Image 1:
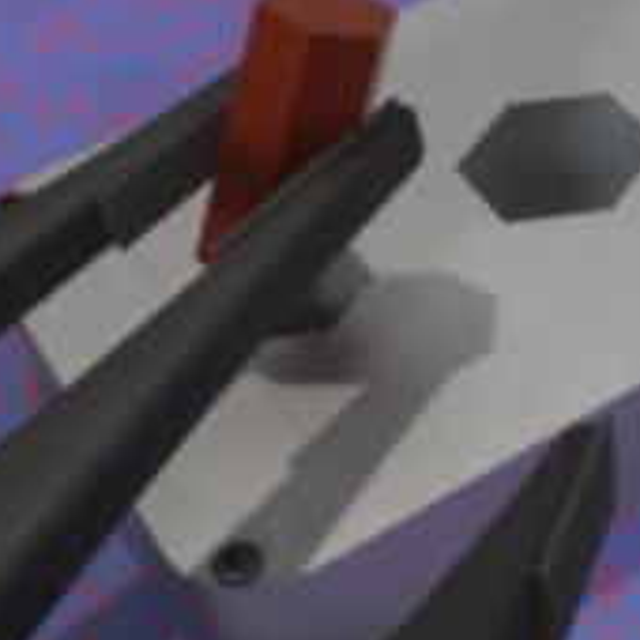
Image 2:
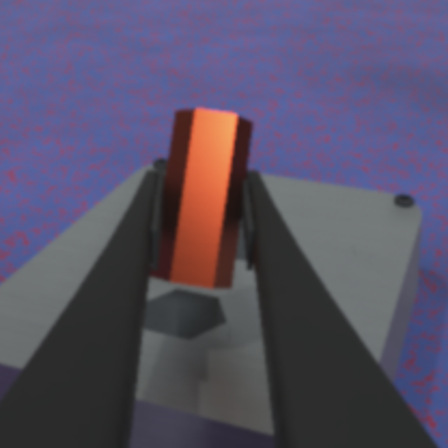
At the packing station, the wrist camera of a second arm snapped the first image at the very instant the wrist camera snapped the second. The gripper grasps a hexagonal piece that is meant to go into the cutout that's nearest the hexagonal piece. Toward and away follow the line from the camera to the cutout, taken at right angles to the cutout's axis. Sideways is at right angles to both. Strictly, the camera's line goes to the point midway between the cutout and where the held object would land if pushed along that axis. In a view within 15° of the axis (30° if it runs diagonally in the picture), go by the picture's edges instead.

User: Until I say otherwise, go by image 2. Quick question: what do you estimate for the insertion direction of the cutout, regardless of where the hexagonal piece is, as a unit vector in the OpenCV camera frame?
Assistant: [0.00, 0.98, 0.20]

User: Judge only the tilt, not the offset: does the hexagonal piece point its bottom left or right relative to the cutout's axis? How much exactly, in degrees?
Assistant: left, 8.8°

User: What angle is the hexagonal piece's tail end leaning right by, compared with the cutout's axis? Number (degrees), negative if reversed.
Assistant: 8.8

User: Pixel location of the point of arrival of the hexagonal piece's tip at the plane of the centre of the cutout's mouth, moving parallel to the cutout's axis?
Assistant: [190, 323]

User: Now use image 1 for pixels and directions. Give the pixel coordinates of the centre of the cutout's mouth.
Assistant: [295, 286]

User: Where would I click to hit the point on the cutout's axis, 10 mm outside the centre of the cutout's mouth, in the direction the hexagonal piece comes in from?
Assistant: [276, 228]

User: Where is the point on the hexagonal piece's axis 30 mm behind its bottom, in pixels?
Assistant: [321, 34]

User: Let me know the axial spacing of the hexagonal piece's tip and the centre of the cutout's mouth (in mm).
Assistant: 8.9 mm

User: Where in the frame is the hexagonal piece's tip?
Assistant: [265, 259]

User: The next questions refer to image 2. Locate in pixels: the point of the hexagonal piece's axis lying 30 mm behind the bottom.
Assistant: [212, 133]

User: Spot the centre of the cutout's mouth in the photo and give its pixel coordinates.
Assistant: [182, 312]

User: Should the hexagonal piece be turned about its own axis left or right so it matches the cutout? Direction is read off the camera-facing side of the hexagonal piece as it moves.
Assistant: left

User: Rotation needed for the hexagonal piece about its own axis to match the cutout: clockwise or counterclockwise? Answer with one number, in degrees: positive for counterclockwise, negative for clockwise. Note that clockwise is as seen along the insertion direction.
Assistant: -21.2

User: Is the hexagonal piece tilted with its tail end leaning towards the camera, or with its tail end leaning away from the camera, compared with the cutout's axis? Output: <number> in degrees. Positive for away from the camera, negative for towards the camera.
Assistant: 26.0

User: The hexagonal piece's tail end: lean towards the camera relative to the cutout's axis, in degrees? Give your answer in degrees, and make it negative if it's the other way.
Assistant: -26.0

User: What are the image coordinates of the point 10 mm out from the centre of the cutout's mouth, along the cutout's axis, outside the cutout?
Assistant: [182, 268]

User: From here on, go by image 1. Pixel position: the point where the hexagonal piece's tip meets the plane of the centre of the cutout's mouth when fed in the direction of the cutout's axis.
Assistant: [282, 312]

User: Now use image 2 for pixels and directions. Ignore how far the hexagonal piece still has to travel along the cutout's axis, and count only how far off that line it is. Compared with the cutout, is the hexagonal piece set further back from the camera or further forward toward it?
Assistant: Further forward

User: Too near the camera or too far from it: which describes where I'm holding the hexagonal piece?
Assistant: Too near the camera.

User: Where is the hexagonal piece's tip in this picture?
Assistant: [190, 283]
